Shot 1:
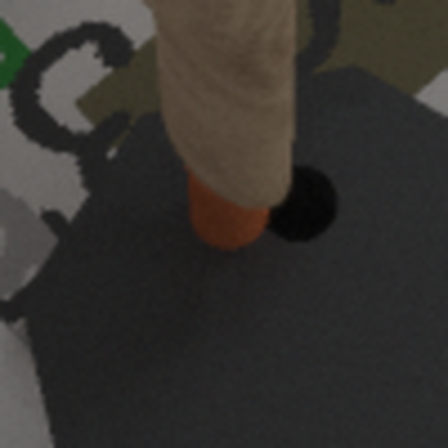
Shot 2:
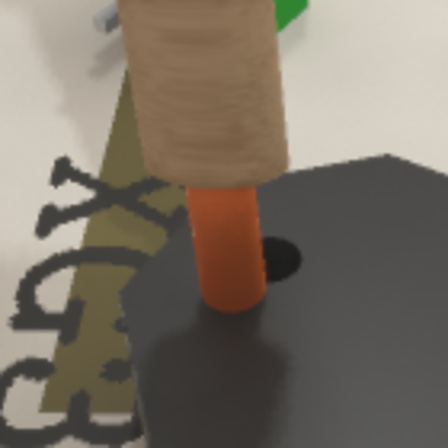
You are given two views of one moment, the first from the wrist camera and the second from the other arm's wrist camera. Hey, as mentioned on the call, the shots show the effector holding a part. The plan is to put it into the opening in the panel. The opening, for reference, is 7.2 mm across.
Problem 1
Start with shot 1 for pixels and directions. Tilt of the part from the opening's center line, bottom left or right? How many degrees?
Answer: 1.9° left

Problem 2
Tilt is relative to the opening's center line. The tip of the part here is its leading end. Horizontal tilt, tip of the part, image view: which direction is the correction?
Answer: Right

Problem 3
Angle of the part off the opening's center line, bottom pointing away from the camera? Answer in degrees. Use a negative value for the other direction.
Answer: -4.6

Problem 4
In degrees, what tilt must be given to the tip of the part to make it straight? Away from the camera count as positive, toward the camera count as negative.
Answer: +4.6°

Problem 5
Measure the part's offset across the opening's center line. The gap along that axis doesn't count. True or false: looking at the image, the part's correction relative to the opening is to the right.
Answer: True

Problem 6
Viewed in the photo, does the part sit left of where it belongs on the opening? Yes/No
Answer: Yes
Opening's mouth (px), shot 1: (298, 203)
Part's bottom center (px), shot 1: (229, 213)
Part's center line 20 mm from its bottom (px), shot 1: (225, 121)
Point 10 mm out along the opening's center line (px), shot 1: (296, 168)
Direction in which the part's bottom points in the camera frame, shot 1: [0.00, 0.25, 0.97]
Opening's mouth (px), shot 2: (269, 259)
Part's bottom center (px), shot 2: (234, 291)
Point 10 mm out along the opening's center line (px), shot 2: (264, 191)
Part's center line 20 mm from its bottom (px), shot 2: (213, 137)
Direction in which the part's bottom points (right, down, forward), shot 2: [0.04, 0.78, 0.62]
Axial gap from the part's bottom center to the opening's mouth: 0.4 mm
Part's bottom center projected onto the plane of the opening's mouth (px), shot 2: (234, 294)
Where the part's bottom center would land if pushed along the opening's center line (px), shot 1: (229, 215)
